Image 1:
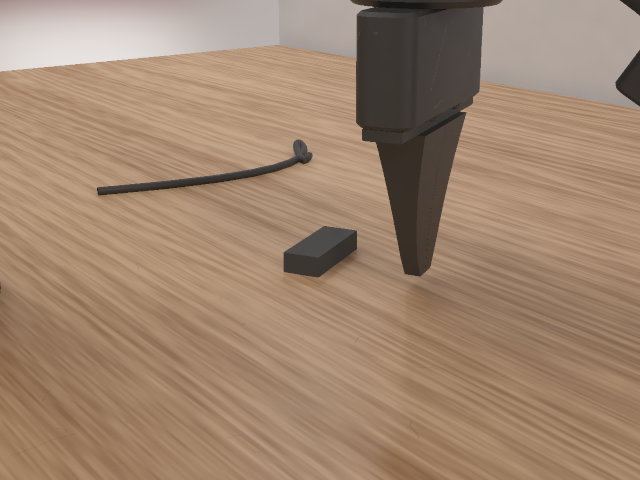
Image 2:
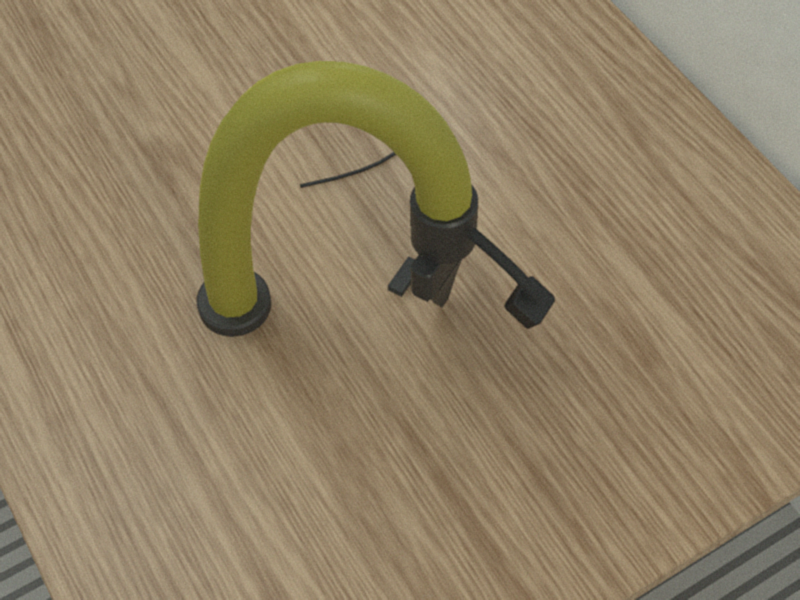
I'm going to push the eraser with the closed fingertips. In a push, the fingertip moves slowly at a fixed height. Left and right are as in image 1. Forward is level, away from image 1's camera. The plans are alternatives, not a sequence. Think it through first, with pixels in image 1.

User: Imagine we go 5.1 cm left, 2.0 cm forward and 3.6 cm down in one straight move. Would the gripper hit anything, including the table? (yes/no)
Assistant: Path of the gripper's tip: (417, 272) to (318, 322)
Height above the table: 0.5 cm to -3.1 cm
After 1.0 cm, a finger hits the table at (407, 281).
Answer: yes

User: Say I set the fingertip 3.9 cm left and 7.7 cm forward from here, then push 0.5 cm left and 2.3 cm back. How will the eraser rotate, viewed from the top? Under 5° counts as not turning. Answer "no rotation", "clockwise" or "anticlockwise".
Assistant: Center of mass: (321, 250)
Path: (338, 227) to (329, 240)
The line of the push goes through the center of mass.
That leaves almost no lever to turn it.
Answer: no rotation

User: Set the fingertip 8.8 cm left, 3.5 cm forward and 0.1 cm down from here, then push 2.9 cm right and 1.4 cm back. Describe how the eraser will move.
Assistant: Center of mass: (321, 250)
Path: (250, 252) to (304, 260)
Looking along the push, its line passes 1.5 cm right of the center of mass.
Pushing on the right turns it counterclockwise.
Answer: It slides, and turns counterclockwise by about 20° (seen from above).
